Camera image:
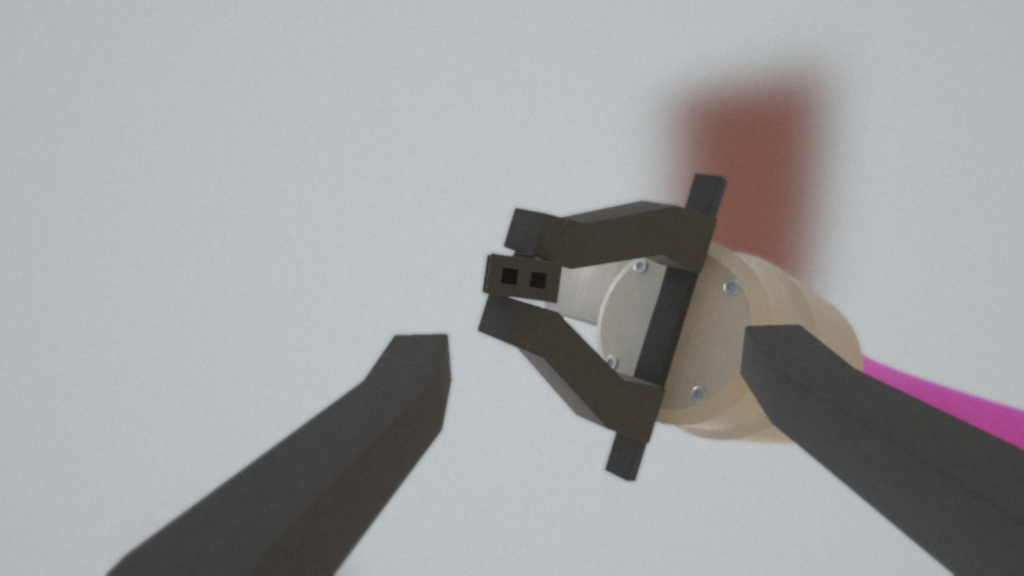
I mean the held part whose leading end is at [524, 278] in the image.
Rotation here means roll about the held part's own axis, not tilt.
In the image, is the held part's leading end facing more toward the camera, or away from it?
Toward
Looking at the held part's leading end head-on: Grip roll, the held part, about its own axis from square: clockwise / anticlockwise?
Anticlockwise
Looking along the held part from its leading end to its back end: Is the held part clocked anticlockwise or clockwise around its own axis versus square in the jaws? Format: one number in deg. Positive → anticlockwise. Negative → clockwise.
9
